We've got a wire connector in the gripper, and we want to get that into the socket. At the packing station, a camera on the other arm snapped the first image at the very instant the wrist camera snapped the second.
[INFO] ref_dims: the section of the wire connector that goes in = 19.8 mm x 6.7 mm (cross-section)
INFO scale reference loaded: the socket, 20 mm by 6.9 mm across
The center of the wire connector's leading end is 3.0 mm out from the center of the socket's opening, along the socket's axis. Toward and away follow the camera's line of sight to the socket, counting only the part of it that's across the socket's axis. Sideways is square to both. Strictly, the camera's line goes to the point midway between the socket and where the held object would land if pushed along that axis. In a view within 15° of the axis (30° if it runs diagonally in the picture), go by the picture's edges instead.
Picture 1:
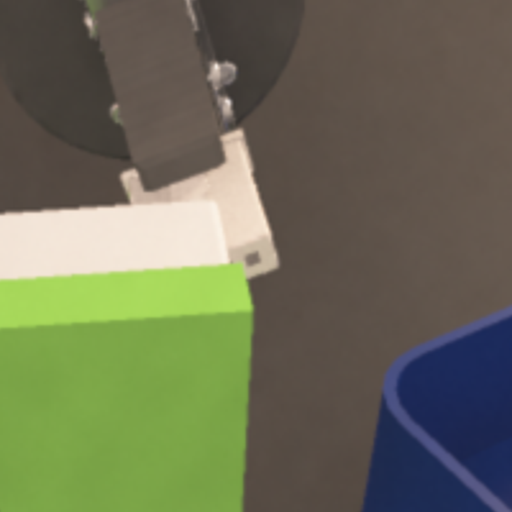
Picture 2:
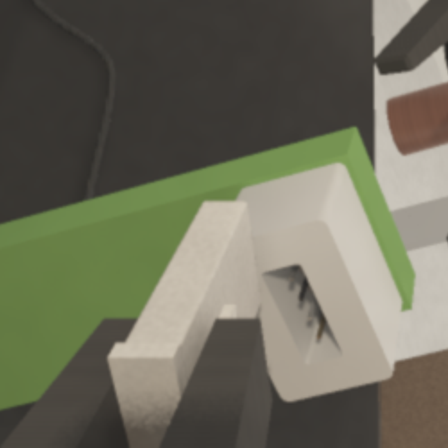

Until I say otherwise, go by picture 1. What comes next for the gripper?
Swing the wire connector's rear end 2° right, pivoting on its leading end. Twist it 17° counterclockwise, as seen from its rear end. Move the wire connector 16.2 mm left and 5.9 mm to the near side. Then guide it straight in.
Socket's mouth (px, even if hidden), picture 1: (103, 268)
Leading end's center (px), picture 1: (213, 273)
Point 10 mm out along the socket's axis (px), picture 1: (100, 230)
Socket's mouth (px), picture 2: (303, 315)
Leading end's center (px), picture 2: (233, 253)
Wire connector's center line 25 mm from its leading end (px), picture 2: (171, 392)
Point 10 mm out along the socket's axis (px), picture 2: (288, 363)
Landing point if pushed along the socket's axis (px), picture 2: (239, 241)
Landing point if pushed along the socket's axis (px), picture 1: (215, 284)
